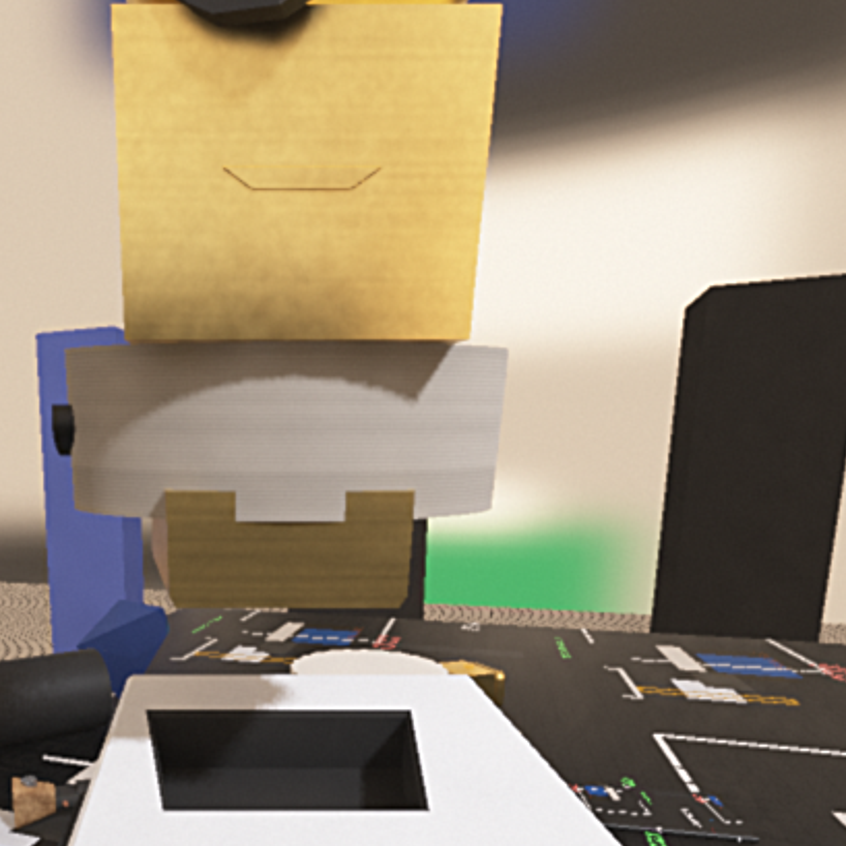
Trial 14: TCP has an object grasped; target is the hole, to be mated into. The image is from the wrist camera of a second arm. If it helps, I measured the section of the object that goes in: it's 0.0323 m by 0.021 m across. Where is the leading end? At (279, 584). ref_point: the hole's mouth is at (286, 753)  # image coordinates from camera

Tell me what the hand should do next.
It's lined up and straight, so slide it straight in.
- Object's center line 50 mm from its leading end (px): (291, 90)
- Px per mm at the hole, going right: 7.8

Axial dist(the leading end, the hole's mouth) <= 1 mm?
No
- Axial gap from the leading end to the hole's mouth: 22 mm
